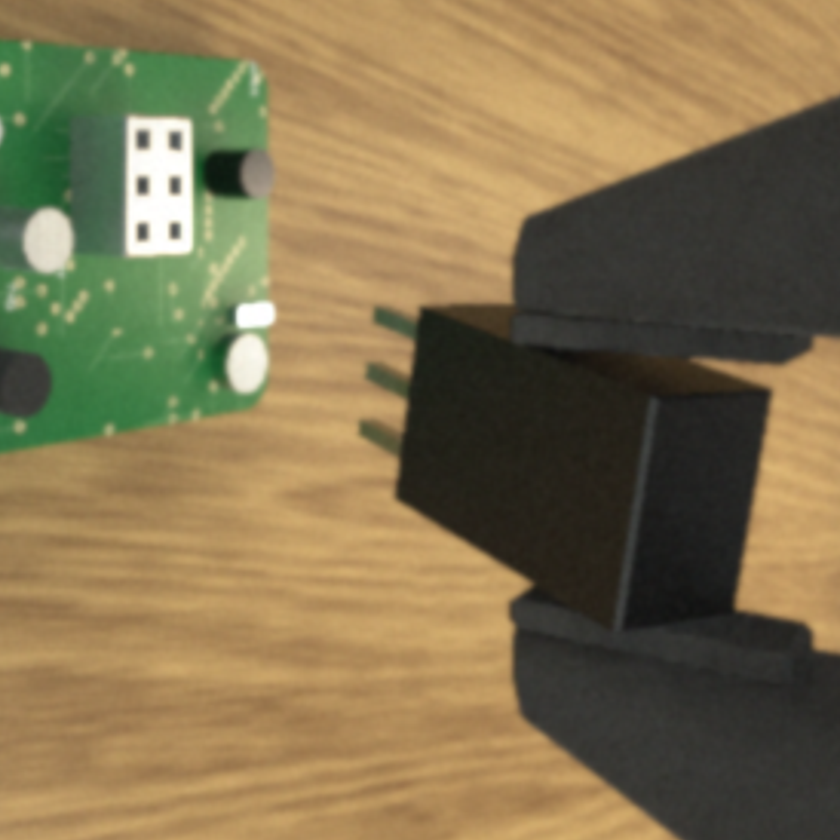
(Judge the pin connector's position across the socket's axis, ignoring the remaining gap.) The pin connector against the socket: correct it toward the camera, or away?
away
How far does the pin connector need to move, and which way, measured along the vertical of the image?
16 mm toward the top
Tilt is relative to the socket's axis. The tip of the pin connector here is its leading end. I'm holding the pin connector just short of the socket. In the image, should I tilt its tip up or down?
Down
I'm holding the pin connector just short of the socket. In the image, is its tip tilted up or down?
Up
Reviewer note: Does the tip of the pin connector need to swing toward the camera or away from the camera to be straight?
The tip needs to swing 16° toward the camera.
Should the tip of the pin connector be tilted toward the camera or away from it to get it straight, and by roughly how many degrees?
Toward the camera, 16°
